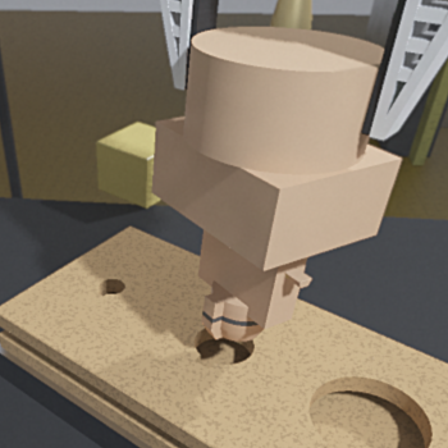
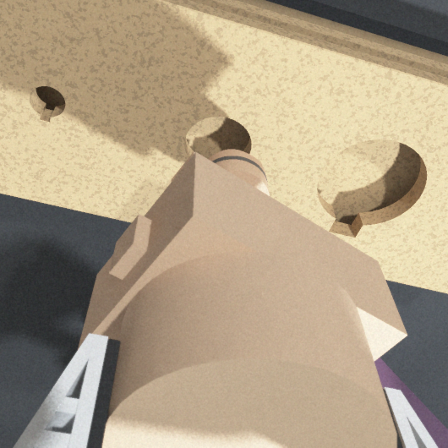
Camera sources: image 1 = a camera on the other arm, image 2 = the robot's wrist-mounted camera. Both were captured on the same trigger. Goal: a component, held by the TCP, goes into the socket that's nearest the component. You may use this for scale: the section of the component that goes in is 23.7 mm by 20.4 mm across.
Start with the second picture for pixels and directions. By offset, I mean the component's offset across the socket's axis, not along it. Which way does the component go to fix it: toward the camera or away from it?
Toward the camera, 2.2 mm.
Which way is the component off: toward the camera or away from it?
Away from the camera, 2.2 mm.
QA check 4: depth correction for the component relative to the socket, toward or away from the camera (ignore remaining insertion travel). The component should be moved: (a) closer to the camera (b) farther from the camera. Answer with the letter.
a
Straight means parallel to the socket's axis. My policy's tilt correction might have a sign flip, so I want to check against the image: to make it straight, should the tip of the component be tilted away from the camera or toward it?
The tip should be tilted toward the camera.
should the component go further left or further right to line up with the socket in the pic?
further left
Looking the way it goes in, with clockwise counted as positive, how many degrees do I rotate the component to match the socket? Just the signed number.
-19
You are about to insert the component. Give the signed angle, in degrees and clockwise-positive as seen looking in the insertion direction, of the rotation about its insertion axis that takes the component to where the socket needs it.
-19°
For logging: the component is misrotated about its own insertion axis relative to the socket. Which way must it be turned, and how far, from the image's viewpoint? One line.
counterclockwise 19 degrees
